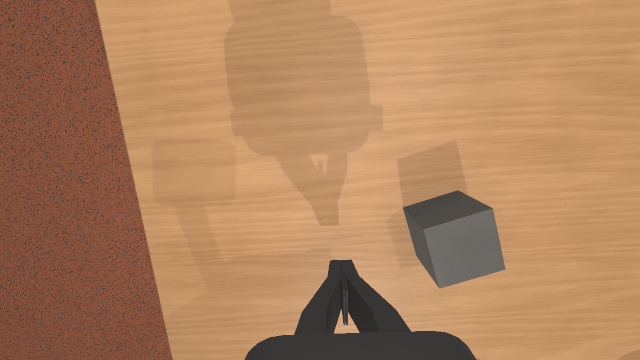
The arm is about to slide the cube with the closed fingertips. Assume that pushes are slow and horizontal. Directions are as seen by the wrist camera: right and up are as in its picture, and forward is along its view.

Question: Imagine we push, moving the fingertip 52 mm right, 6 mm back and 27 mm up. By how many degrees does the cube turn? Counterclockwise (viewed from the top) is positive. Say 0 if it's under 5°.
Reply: -20

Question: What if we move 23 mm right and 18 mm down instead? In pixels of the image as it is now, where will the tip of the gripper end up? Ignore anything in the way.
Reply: [378, 305]
